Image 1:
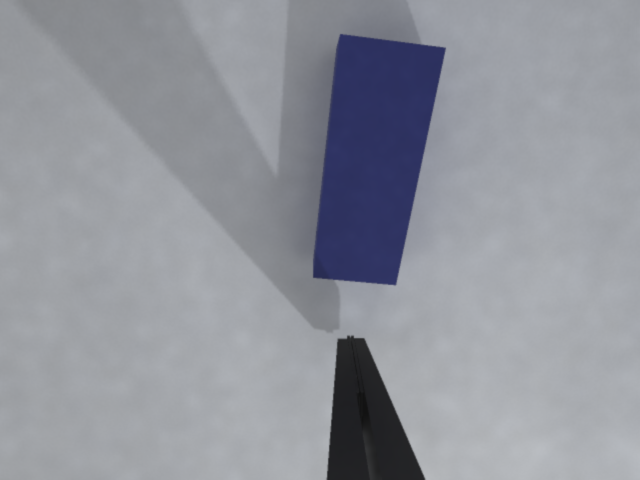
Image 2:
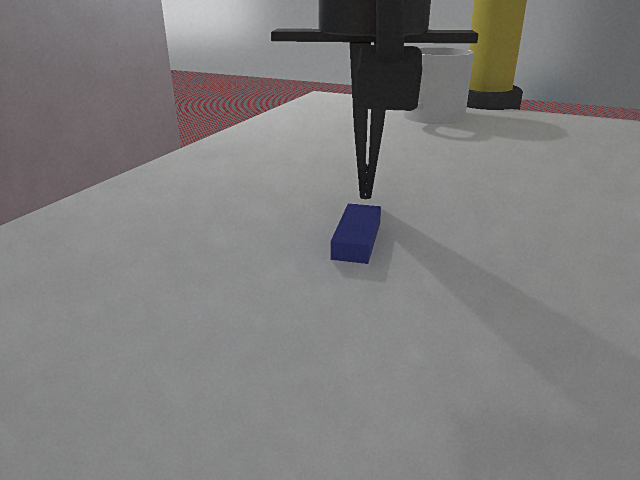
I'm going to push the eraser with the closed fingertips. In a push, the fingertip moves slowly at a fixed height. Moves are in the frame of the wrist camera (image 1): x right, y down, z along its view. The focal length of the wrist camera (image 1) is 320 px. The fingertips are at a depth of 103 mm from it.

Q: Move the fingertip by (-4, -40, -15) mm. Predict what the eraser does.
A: It slides, and turns clockwise by about 5° (seen from above).
